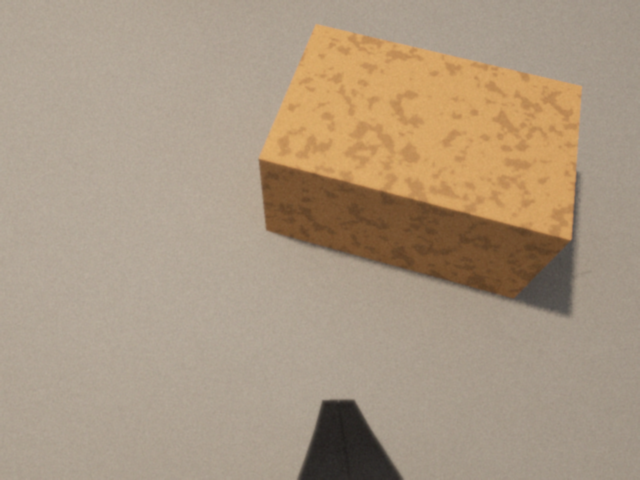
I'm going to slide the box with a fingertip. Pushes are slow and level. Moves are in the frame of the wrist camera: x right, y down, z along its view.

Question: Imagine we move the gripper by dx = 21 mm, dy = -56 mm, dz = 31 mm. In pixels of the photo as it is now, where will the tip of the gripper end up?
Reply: (403, 199)

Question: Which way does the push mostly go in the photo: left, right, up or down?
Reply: up

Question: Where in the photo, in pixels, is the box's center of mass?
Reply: (415, 162)

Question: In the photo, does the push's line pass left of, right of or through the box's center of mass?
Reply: Through it

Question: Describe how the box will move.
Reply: It slides along with almost no turn.

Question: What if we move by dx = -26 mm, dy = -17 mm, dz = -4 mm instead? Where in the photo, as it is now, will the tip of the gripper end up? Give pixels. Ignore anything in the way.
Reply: (230, 353)
